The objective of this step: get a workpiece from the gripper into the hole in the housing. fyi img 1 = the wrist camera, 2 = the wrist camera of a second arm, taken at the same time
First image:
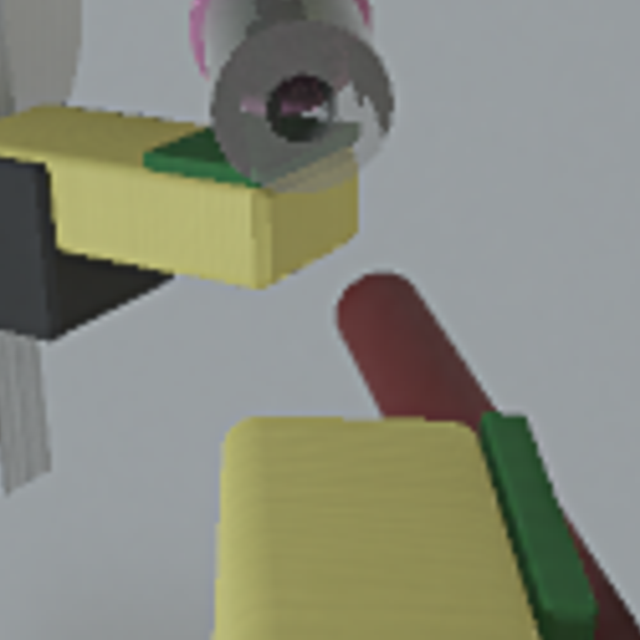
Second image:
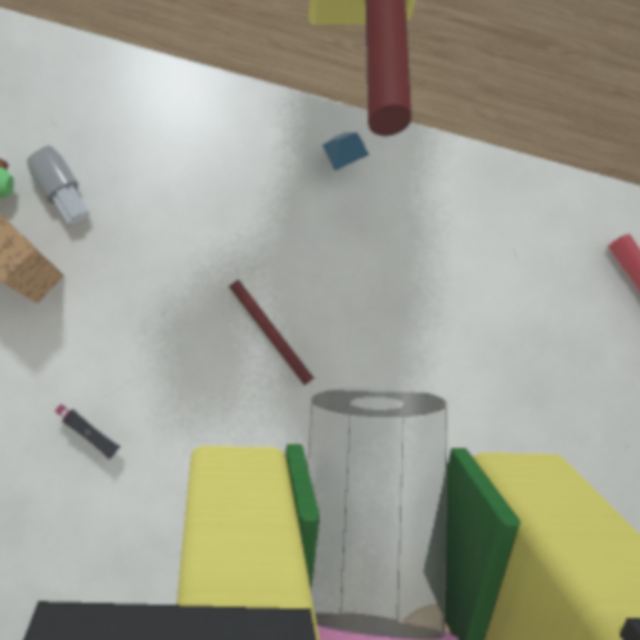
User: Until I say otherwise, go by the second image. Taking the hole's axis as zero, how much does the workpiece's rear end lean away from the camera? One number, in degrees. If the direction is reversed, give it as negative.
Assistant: 5

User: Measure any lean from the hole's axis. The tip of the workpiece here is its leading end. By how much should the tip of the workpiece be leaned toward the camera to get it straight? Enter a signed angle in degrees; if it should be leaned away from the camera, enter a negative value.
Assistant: -5°

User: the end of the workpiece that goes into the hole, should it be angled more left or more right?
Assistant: left

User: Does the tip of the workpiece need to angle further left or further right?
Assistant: Further left

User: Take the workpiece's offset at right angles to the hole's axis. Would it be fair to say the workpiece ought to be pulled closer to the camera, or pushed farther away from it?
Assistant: pulled

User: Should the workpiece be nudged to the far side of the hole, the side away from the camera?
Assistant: No

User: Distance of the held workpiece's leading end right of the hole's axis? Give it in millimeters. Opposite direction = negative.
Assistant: 0.3

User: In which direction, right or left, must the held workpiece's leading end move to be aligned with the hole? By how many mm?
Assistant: left, 0.3 mm
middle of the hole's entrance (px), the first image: (302, 108)
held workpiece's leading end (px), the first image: (379, 313)
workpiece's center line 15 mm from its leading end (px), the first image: (431, 403)
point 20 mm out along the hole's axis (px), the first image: (320, 180)
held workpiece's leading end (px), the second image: (389, 121)
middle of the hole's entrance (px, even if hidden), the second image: (376, 403)
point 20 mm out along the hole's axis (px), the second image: (382, 269)
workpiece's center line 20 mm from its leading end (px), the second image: (386, 24)
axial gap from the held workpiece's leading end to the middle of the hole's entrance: 45.9 mm
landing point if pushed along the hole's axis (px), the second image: (378, 406)
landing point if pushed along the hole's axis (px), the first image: (320, 115)
